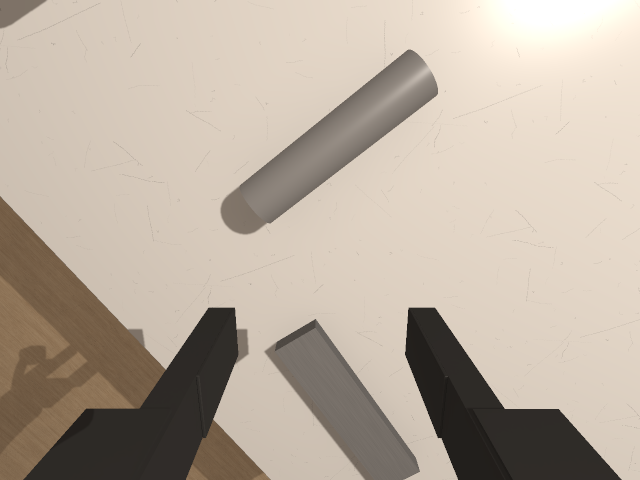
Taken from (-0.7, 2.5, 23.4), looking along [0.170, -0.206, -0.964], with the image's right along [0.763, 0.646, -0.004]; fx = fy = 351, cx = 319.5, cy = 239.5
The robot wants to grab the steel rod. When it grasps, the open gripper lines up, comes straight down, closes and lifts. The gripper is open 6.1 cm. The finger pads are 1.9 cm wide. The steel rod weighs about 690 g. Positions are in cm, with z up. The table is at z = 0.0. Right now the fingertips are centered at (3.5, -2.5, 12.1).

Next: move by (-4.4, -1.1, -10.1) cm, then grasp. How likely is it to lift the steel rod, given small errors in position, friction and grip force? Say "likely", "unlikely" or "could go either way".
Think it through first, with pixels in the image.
Open fingertips: (208, 218) and (305, 218)
Their height above the table: 2.0 cm
Way in: clear.
The fingers overlap it by 1.1 cm from their tips.
They only catch its edge, so the first finger pushes it aside.
Answer: unlikely

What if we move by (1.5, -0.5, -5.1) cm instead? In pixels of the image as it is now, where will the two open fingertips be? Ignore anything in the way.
(278, 302) and (398, 302)

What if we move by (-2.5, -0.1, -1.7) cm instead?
(196, 274) and (350, 274)
